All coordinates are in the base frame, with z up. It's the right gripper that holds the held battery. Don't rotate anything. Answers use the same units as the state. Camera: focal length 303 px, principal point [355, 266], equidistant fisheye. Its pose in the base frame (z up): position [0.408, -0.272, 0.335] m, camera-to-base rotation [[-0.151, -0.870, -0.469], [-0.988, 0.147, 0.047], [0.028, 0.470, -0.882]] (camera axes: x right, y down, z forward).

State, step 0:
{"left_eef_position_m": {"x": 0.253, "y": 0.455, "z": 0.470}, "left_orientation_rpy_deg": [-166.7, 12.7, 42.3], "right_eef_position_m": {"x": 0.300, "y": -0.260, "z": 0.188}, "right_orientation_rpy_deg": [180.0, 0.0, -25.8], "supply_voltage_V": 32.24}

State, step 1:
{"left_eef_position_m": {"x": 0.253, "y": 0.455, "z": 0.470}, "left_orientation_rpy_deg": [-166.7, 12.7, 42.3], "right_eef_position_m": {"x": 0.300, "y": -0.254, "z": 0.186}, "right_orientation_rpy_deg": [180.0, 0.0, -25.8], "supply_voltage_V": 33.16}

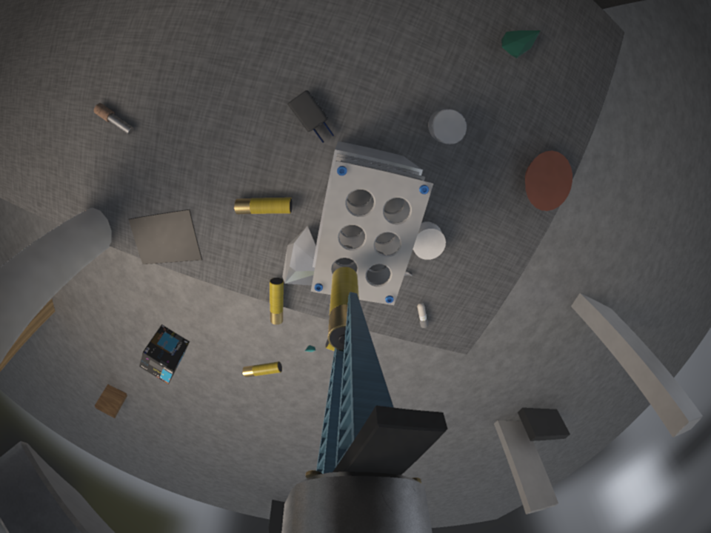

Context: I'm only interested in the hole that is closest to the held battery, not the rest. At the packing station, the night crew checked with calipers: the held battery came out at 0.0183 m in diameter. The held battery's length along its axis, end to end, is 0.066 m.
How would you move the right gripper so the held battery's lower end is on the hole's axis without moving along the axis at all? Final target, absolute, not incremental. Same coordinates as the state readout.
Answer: {"x": 0.300, "y": -0.254, "z": 0.186}

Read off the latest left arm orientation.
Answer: [-166.7, 12.7, 42.3]

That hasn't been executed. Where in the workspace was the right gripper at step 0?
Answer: {"x": 0.300, "y": -0.260, "z": 0.188}
